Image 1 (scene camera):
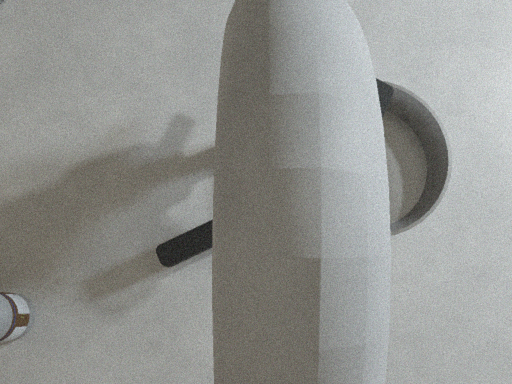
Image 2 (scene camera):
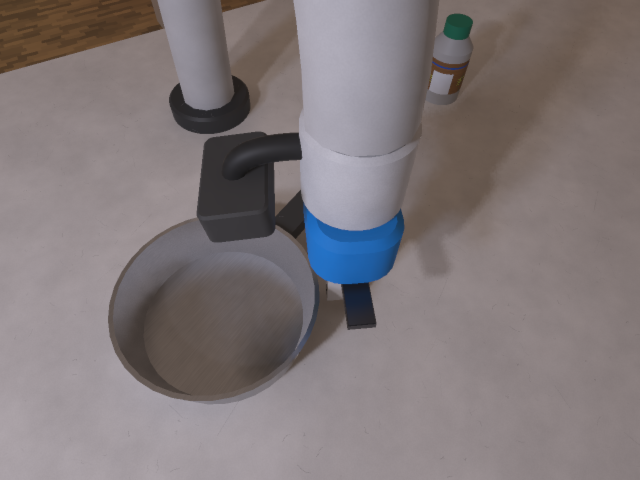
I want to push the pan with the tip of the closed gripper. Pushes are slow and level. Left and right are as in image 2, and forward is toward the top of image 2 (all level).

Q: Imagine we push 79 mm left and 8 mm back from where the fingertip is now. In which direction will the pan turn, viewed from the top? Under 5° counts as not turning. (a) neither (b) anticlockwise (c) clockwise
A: a
